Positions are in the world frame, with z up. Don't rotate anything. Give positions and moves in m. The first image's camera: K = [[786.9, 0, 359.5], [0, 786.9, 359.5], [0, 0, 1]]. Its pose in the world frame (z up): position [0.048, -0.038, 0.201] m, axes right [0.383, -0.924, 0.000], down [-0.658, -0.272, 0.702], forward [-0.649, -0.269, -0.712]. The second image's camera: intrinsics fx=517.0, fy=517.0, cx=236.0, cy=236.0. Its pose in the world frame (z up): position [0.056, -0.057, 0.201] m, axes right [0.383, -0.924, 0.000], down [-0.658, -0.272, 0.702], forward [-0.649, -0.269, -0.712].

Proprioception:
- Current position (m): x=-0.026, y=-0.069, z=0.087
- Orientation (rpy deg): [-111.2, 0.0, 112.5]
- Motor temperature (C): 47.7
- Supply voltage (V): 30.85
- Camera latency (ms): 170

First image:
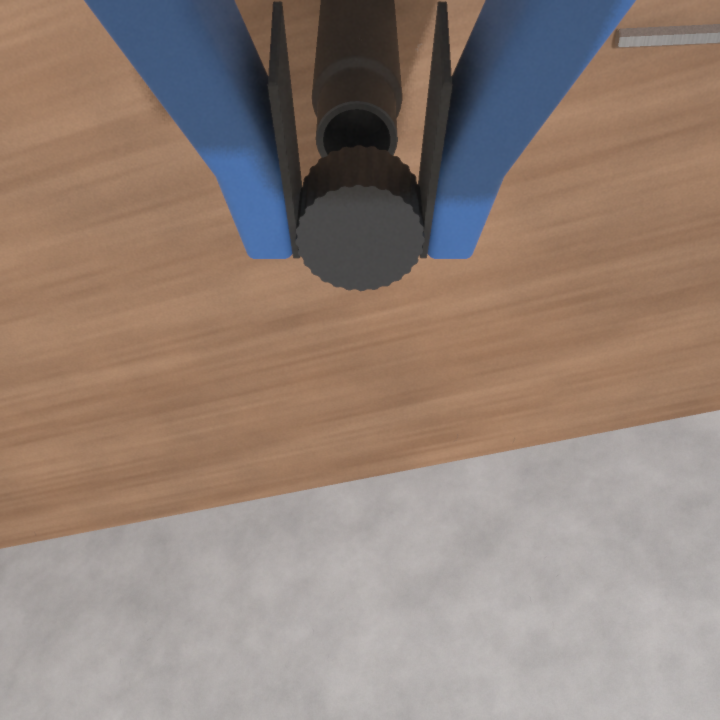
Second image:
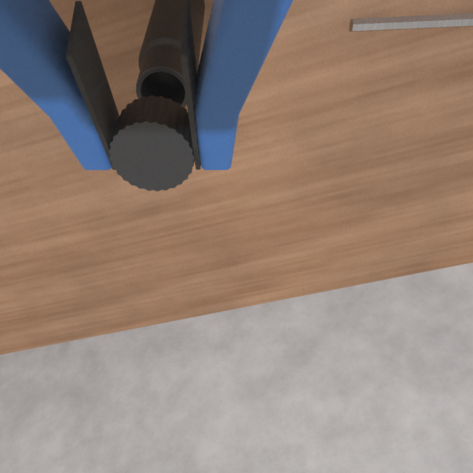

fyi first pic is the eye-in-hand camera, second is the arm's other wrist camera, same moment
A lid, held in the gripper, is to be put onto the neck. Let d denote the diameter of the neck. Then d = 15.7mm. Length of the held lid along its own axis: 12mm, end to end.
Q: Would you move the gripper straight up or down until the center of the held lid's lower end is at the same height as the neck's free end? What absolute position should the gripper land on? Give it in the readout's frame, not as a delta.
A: x=-0.026, y=-0.069, z=0.066
